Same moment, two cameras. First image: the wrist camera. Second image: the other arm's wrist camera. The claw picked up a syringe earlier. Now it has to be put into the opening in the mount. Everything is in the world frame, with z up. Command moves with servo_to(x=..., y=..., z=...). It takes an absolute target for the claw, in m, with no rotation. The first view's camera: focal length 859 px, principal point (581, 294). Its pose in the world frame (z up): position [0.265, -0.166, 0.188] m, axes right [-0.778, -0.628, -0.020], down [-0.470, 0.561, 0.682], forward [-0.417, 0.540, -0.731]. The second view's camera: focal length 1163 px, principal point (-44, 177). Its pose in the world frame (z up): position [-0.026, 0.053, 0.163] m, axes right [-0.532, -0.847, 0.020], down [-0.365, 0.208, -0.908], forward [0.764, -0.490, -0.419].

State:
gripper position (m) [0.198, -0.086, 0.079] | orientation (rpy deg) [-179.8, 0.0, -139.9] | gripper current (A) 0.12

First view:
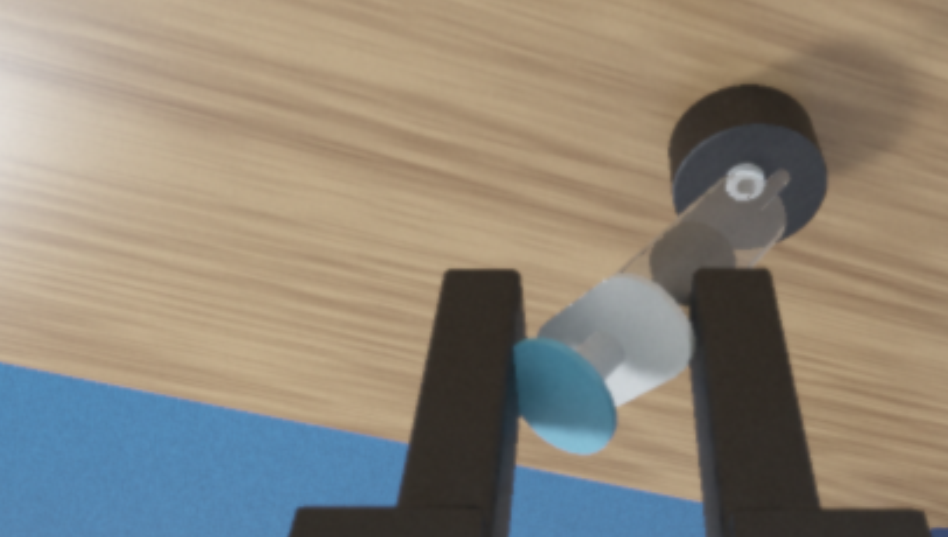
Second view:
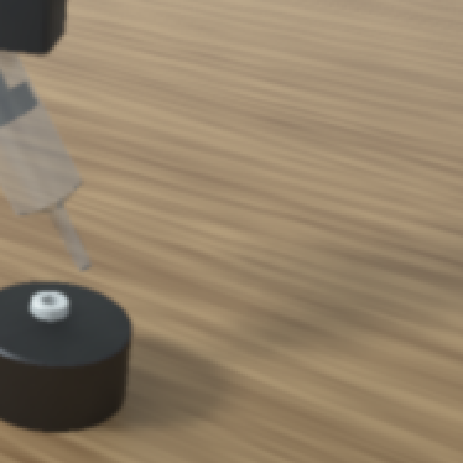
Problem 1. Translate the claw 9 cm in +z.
servo_to(x=0.198, y=-0.086, z=0.169)
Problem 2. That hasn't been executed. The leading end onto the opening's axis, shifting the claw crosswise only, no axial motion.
servo_to(x=0.198, y=-0.076, z=0.079)
